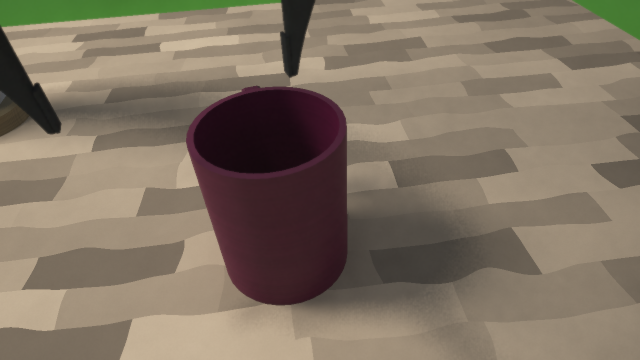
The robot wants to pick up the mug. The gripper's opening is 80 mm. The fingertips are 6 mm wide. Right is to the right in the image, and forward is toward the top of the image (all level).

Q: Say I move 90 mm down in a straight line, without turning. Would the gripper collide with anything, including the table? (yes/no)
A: yes
